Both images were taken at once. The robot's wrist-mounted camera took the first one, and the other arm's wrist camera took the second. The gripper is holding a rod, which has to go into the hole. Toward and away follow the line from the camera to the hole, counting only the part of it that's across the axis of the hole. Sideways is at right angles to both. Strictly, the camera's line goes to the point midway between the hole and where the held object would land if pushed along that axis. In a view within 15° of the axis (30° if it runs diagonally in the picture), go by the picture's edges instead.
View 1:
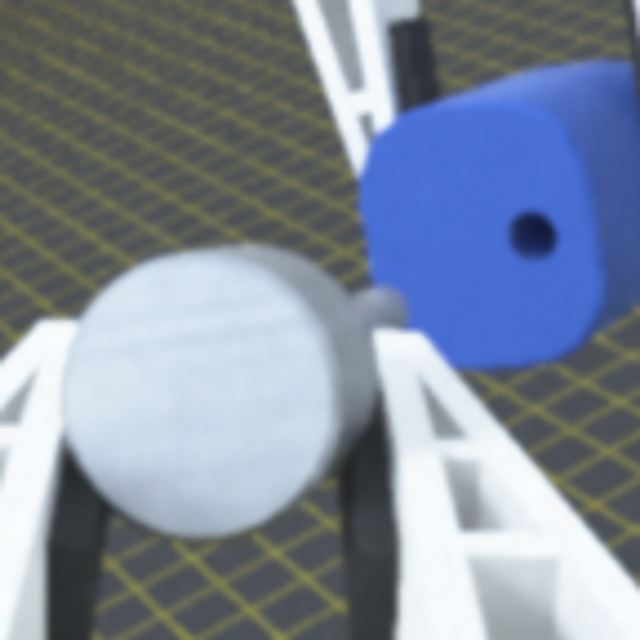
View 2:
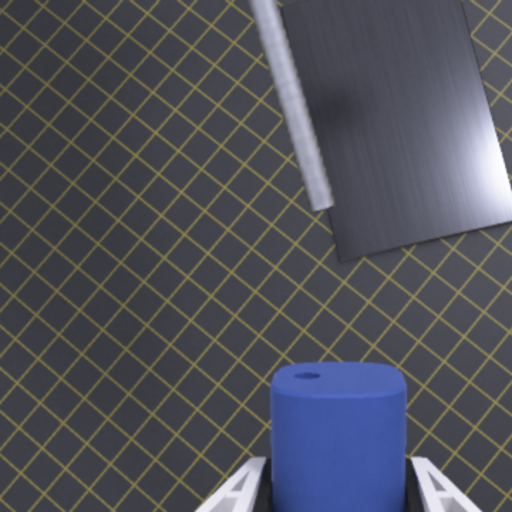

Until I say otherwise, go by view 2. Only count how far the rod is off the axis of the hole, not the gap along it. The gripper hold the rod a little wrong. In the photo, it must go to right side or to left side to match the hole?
Left side
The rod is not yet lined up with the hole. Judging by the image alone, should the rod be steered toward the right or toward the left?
Toward the left
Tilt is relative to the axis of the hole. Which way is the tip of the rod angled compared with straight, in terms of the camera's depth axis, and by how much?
Away from the camera, 6°
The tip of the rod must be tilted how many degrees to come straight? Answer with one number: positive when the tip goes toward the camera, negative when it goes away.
+6°
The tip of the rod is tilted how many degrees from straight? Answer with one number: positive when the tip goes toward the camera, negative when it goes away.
-6°
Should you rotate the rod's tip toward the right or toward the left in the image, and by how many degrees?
Toward the left, 17°
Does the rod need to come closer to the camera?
Yes.
